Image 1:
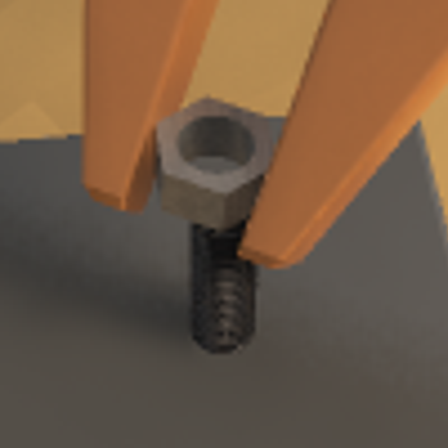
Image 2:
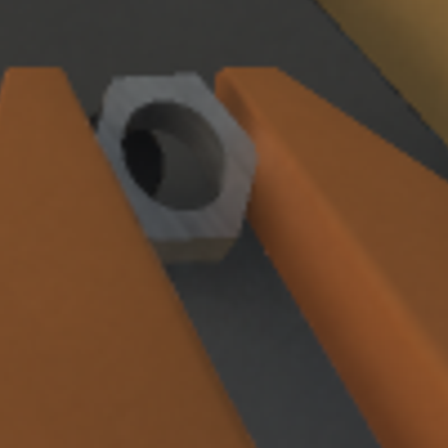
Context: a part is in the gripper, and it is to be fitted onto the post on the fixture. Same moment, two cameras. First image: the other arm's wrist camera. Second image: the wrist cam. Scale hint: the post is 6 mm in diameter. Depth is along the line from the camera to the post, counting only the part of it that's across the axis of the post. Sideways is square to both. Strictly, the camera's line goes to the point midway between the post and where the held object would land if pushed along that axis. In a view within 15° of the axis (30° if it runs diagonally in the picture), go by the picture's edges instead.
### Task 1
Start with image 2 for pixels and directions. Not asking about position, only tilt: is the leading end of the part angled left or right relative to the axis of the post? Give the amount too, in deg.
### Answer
right, 0.5°
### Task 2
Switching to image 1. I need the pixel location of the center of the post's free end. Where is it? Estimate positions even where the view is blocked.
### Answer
(225, 209)
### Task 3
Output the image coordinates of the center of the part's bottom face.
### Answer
(212, 184)
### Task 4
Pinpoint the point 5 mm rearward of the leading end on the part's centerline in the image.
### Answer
(215, 145)
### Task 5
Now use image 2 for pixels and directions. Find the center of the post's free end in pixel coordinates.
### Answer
(120, 154)
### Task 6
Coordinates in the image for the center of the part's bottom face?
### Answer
(158, 182)
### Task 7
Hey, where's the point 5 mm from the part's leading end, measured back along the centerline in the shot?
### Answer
(174, 155)
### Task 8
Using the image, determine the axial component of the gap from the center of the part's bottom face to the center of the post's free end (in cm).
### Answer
0.04 cm
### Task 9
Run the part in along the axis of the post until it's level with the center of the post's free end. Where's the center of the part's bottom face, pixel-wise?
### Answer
(156, 184)
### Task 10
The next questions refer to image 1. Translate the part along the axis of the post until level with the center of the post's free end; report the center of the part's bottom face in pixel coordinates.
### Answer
(212, 187)
